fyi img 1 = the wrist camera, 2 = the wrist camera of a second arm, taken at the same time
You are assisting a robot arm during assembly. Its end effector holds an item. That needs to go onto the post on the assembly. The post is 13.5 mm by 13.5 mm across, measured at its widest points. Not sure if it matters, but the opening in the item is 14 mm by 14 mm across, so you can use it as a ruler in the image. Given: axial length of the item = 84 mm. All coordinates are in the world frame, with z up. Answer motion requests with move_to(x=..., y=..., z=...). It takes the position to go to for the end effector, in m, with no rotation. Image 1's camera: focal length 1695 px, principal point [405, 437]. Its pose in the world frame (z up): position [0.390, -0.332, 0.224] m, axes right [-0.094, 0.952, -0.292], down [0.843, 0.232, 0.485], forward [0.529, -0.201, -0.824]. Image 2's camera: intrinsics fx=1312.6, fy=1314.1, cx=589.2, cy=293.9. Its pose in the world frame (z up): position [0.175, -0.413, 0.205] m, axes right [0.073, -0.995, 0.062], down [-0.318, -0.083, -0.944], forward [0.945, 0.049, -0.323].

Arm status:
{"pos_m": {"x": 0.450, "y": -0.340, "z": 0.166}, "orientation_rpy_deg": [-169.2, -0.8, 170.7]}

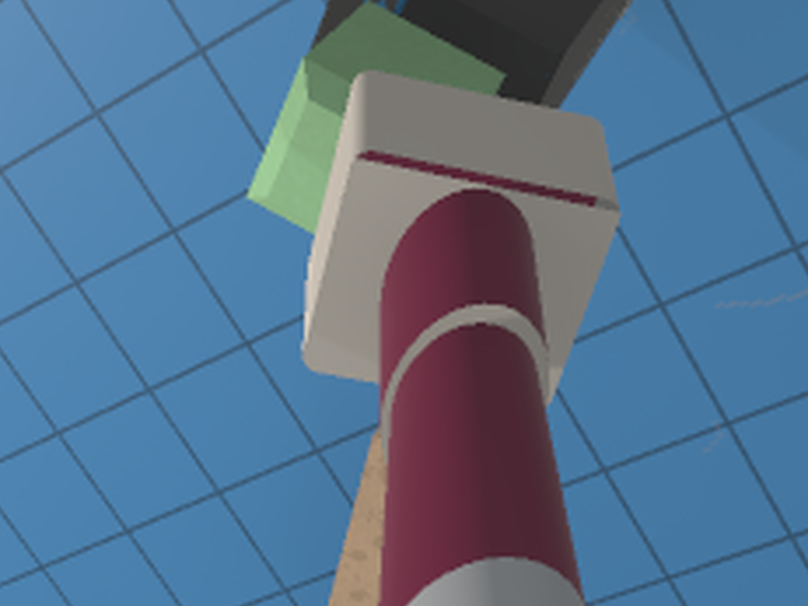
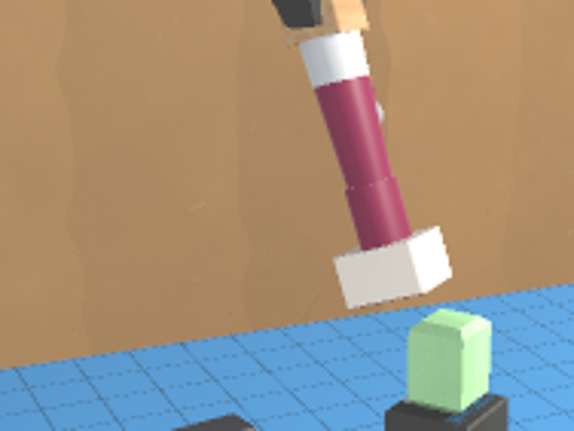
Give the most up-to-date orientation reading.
[-169.2, -0.8, 170.7]
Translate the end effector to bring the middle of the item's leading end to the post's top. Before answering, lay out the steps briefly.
Now at {"x": 0.450, "y": -0.340, "z": 0.166}
Move by {"x": 0.003, "y": -0.011, "z": -0.006}
x: 0.450 + 0.003 = 0.453
y: -0.340 - 0.011 = -0.351
z: 0.166 - 0.006 = 0.160
=> move_to(x=0.453, y=-0.351, z=0.160)
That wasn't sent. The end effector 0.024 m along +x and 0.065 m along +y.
move_to(x=0.474, y=-0.275, z=0.166)
